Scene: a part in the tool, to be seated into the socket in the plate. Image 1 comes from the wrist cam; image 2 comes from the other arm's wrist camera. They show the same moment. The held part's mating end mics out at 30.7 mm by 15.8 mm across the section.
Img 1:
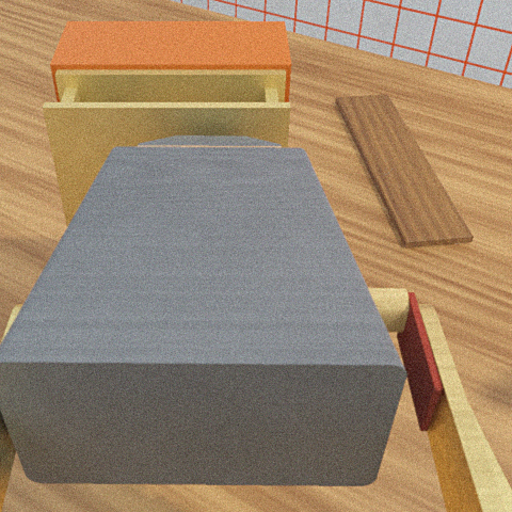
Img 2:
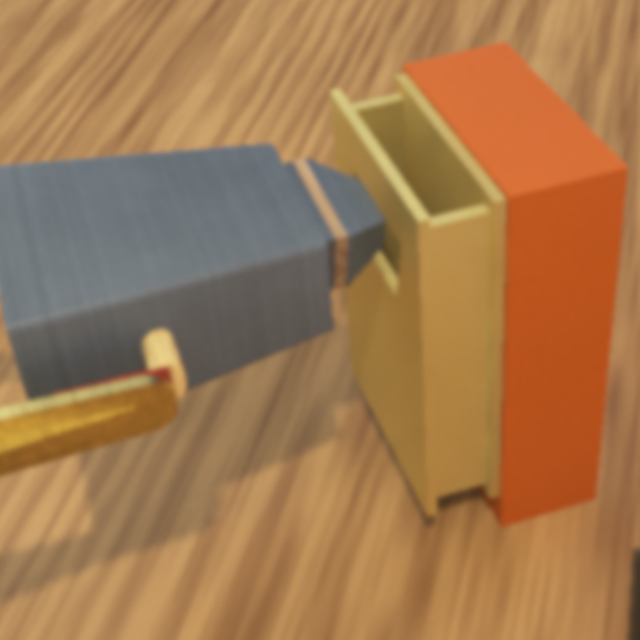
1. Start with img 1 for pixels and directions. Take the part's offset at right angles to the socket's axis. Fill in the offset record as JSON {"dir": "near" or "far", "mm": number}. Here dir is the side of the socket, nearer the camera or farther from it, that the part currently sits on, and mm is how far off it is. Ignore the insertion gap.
{"dir": "near", "mm": 12.5}
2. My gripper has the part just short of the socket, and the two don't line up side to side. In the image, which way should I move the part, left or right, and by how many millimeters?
Left, 7.7 mm
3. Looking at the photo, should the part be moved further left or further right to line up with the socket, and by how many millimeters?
Further left, 7.7 mm
